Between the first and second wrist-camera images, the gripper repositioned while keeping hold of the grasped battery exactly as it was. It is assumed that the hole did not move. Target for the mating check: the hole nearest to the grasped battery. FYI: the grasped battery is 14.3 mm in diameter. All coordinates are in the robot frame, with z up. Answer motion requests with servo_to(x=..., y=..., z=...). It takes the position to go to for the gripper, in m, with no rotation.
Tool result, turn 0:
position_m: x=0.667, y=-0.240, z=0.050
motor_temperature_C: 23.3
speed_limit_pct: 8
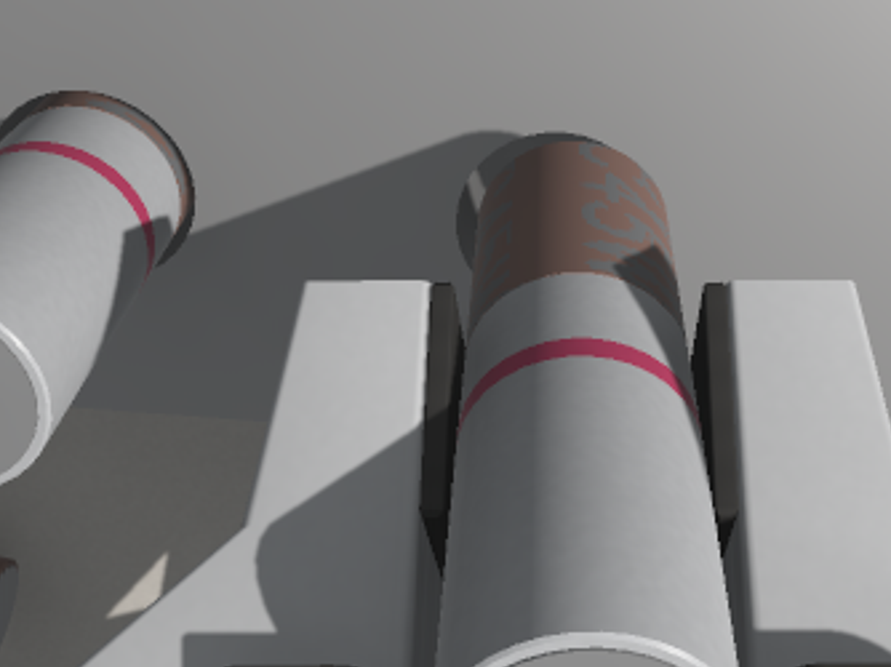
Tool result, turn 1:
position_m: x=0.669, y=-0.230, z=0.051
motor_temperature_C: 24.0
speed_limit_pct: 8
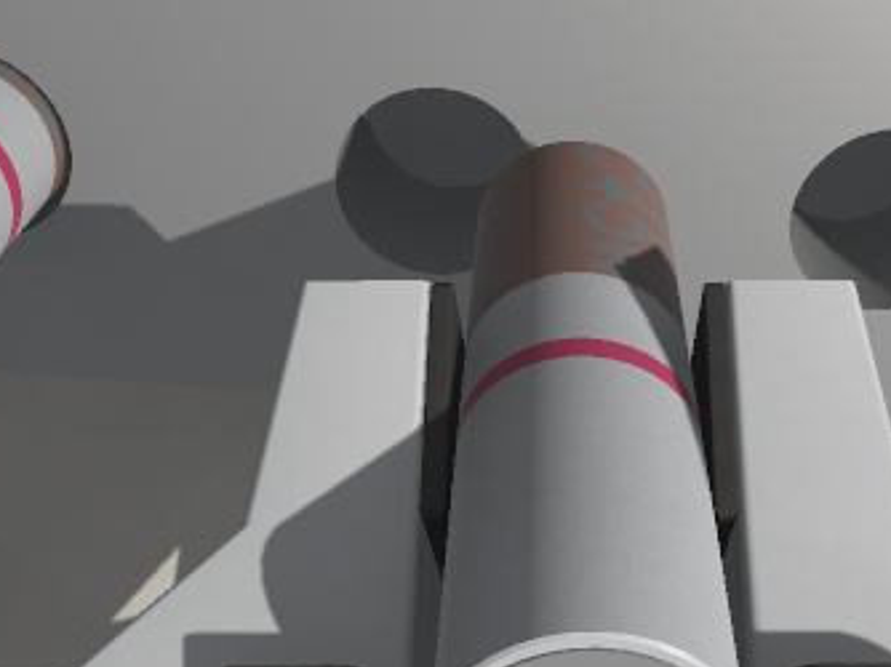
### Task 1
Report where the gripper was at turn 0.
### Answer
x=0.667, y=-0.240, z=0.050
